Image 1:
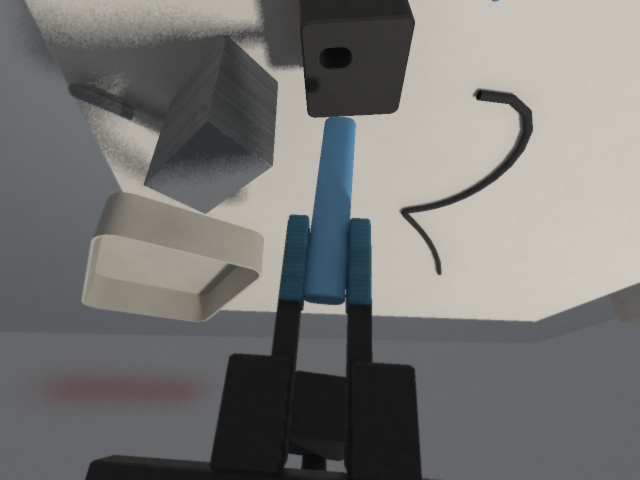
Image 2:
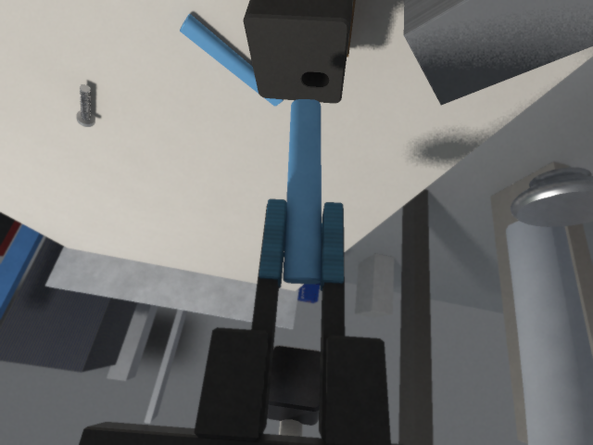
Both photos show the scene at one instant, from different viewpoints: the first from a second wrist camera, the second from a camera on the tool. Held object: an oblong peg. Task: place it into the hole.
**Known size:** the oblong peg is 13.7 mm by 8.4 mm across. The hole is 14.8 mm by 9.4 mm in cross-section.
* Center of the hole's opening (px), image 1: (335, 58)
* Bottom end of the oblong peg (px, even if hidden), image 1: (340, 123)
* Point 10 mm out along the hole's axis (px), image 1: (336, 71)
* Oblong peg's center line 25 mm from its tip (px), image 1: (336, 166)
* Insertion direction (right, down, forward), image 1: [-0.03, -0.86, 0.51]
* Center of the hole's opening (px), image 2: (315, 80)
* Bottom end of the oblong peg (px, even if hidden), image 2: (305, 105)
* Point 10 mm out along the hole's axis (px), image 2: (312, 94)
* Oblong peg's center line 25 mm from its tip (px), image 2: (305, 150)
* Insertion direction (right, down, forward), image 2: [0.15, -0.91, 0.38]
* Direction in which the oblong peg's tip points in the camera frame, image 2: [0.03, -0.92, 0.40]
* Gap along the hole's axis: 29.5 mm
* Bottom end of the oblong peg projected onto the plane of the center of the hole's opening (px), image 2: (314, 60)
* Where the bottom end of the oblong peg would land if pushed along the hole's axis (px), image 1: (336, 82)
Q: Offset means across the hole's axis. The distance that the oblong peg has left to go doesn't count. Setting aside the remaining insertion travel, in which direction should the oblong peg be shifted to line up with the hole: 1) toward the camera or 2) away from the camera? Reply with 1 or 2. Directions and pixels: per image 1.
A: 1
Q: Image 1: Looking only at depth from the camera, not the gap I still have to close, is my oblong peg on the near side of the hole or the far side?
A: It's on the far side.
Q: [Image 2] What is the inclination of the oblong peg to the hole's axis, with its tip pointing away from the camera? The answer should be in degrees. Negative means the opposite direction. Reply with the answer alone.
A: 1
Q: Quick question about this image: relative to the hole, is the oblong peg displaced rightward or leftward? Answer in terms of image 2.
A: It's displaced leftward.
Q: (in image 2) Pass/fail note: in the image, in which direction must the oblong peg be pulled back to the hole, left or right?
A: Right
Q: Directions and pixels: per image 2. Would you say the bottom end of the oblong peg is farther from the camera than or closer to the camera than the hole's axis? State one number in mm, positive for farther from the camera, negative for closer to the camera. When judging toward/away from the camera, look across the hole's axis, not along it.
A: -11.6
